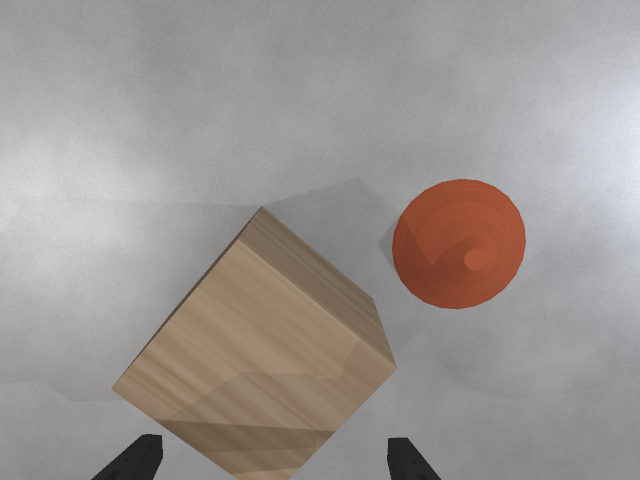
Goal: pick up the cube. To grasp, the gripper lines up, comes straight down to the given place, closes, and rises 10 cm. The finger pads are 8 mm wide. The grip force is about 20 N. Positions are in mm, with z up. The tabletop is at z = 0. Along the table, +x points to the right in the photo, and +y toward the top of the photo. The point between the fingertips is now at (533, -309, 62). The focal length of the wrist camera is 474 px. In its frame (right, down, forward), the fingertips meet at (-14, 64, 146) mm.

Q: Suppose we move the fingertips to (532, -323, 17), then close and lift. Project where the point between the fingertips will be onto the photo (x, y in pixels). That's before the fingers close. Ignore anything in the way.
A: (282, 406)

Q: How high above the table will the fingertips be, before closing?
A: 17 mm

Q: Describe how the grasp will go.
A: It slips out as the fingers close.
